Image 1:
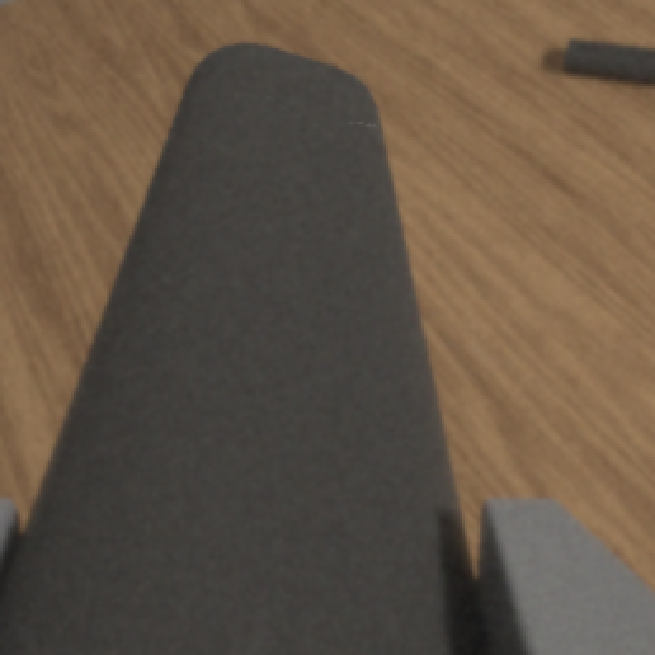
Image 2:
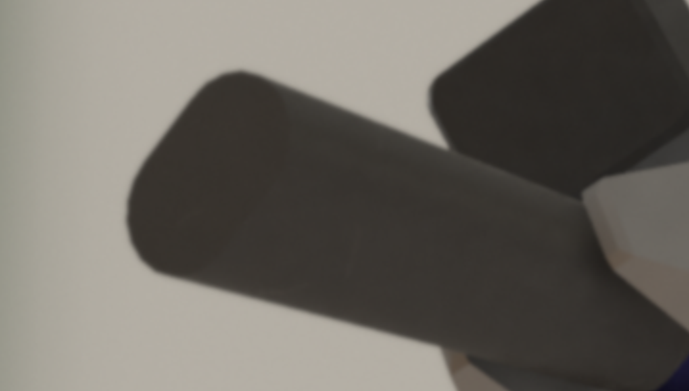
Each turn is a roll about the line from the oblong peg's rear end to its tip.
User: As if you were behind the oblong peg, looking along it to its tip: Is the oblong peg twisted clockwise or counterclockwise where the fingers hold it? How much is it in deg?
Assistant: 18 degrees clockwise

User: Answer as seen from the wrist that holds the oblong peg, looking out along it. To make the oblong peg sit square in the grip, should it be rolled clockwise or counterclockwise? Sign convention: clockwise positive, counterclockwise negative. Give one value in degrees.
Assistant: -18

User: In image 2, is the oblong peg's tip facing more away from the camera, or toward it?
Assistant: Toward

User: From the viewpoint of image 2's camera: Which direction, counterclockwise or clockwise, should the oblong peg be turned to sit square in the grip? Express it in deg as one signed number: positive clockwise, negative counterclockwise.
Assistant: +18
